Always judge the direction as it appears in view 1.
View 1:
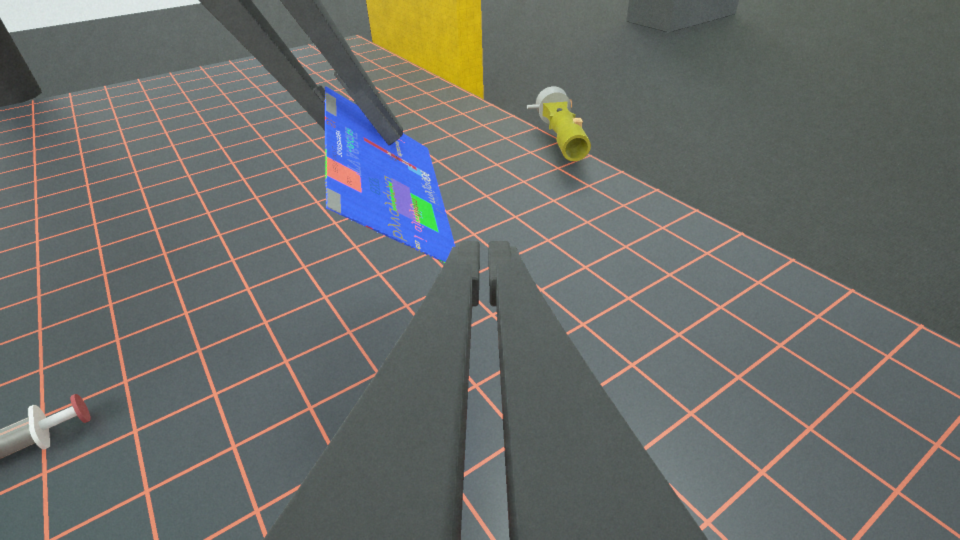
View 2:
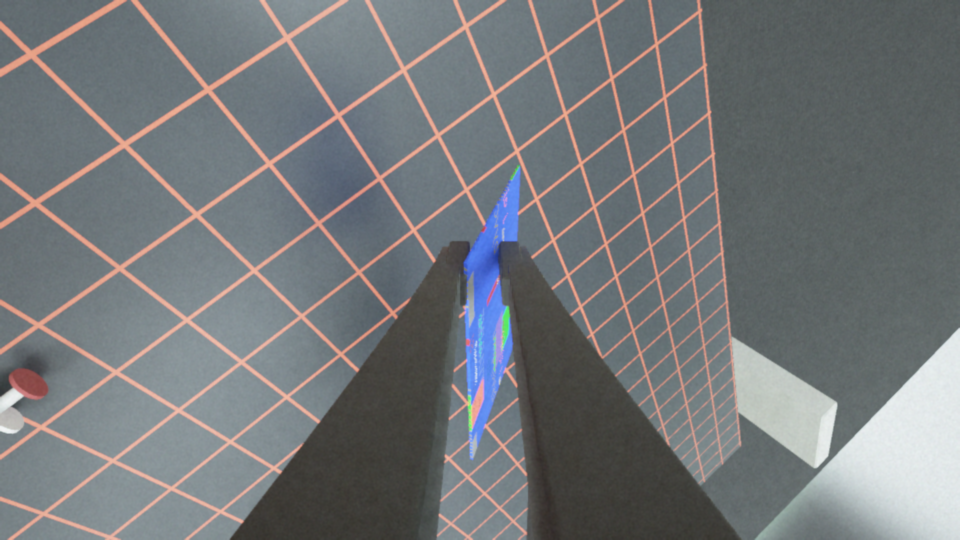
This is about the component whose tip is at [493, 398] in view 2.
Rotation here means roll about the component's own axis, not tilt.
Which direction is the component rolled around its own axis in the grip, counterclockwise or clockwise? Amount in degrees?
17° counterclockwise
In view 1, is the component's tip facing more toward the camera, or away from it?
Toward
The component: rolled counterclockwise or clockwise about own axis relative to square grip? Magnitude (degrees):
17° counterclockwise
